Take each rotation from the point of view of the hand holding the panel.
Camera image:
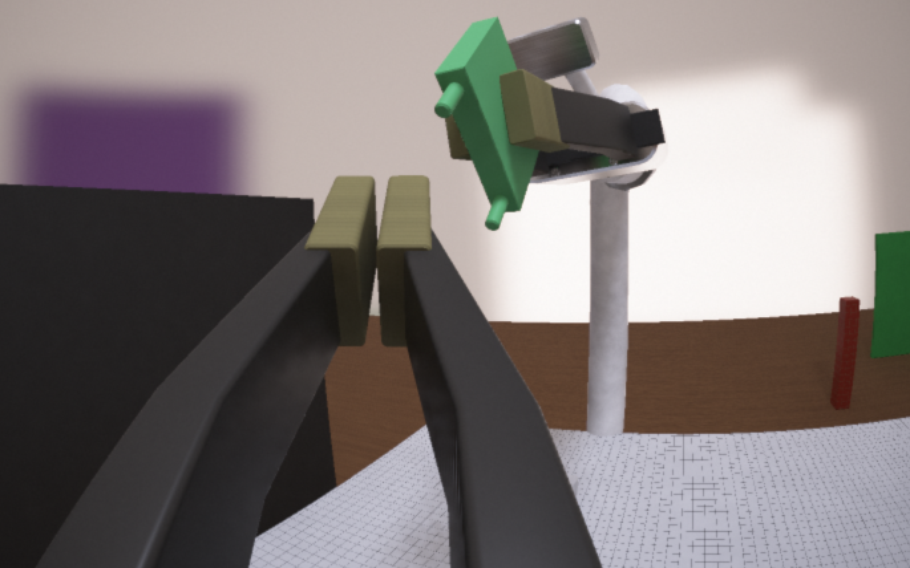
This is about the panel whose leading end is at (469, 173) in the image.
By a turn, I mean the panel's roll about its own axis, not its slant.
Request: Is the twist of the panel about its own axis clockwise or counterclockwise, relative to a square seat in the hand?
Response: counterclockwise

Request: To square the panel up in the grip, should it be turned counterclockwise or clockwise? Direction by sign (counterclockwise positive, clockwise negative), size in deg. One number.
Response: -6.2
